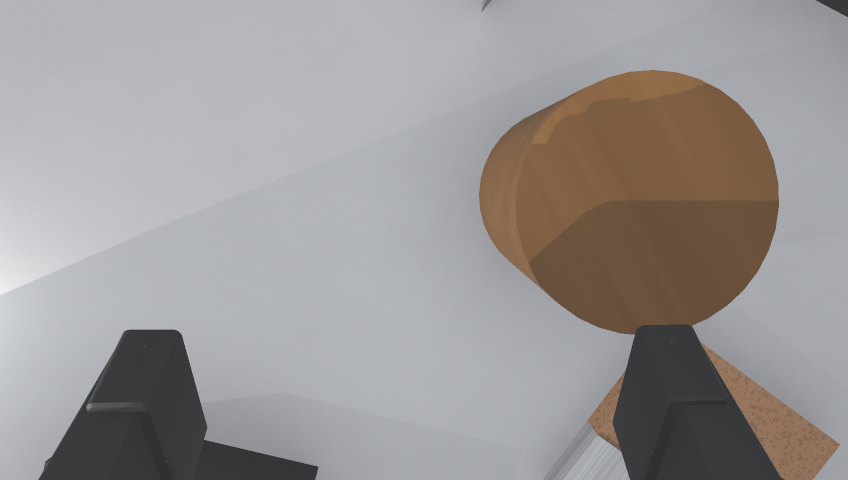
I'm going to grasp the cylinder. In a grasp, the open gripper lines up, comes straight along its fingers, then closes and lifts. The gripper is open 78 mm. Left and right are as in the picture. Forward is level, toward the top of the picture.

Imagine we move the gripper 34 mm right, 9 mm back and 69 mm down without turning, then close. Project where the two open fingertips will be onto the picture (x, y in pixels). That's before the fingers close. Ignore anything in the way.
[393, 337] and [662, 334]

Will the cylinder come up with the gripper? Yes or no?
No

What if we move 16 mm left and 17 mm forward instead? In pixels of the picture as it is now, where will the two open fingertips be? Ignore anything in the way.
[105, 292] and [540, 288]
